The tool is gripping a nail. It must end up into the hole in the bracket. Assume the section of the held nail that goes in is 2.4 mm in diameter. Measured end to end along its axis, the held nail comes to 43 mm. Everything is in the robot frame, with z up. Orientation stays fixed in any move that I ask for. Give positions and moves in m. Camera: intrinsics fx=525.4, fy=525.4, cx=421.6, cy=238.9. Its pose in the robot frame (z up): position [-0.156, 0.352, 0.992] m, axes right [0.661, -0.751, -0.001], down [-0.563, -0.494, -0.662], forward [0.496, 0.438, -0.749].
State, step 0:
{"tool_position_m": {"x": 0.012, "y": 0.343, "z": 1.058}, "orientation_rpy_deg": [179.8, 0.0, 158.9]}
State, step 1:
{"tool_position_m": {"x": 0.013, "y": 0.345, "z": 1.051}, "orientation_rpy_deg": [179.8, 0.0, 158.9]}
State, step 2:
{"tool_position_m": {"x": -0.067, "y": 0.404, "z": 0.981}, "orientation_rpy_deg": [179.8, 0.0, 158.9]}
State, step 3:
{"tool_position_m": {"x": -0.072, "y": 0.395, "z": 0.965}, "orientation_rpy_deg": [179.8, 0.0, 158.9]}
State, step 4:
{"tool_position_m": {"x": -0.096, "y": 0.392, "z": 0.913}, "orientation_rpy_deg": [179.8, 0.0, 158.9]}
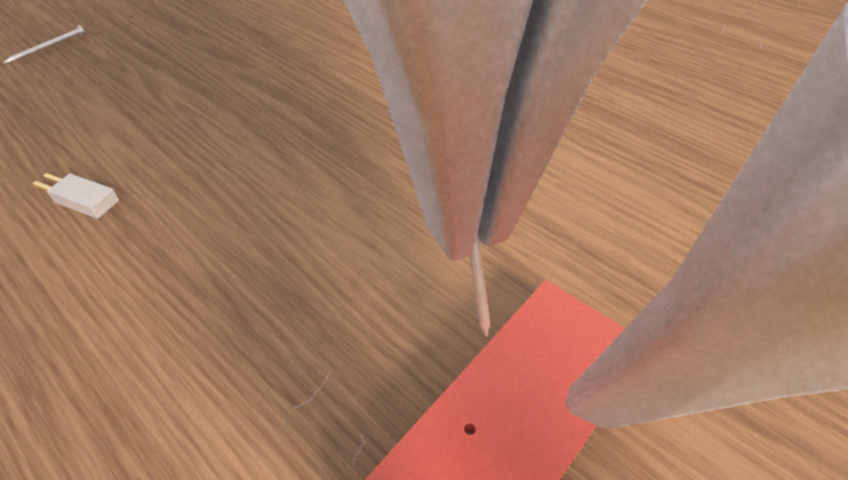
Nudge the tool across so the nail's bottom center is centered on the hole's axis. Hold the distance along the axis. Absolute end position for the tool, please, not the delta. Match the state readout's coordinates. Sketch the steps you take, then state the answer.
Now at {"x": -0.096, "y": 0.392, "z": 0.913}
Move by {"x": -0.009, "y": -0.005, "z": 0.000}
x: -0.096 - 0.009 = -0.105
y: 0.392 - 0.005 = 0.387
z: 0.913 + 0.000 = 0.913
Answer: {"x": -0.105, "y": 0.387, "z": 0.913}
